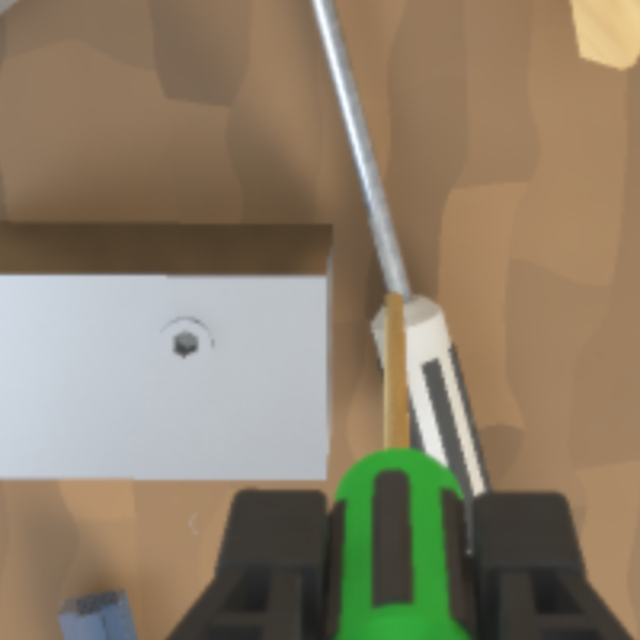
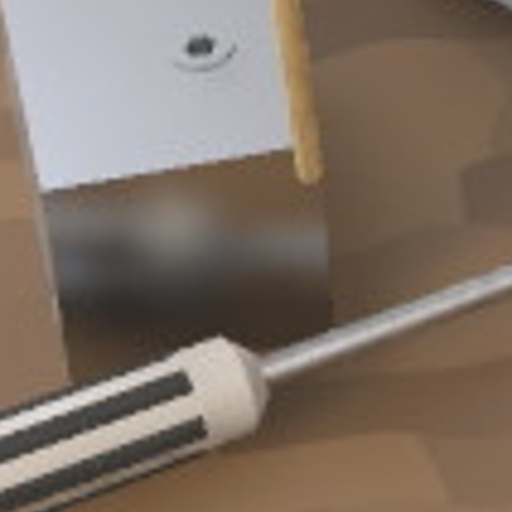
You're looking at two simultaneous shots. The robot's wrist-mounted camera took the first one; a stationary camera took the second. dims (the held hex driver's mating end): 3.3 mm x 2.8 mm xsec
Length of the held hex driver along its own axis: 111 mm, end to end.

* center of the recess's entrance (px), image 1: [185, 344]
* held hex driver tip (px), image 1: [393, 299]
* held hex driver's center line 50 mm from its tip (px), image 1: [396, 430]
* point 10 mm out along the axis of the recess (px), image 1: [177, 365]
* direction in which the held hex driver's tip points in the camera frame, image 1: [-0.02, -0.30, 0.95]
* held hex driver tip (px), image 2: [310, 175]
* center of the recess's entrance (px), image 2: [200, 45]
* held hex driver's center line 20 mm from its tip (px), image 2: [292, 49]
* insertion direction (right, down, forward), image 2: [0.04, 0.79, 0.62]
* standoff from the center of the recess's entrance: 2.8 mm
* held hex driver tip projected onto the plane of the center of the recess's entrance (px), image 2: [312, 192]
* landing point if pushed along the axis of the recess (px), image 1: [393, 294]
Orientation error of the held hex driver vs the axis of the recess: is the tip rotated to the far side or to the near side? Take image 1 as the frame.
near side
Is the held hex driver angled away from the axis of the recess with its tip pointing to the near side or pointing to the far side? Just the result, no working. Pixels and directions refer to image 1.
near side
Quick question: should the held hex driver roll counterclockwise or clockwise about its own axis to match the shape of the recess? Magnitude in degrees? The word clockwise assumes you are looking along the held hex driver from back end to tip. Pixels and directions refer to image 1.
Unclear from this view: probably between 10 degrees clockwise and 29 degrees counterclockwise. I'd look again from closer, or from another side.
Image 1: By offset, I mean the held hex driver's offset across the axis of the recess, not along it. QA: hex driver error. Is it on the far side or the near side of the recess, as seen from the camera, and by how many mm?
Near side, 14.6 mm
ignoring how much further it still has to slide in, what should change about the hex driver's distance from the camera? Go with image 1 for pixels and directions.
make it farther
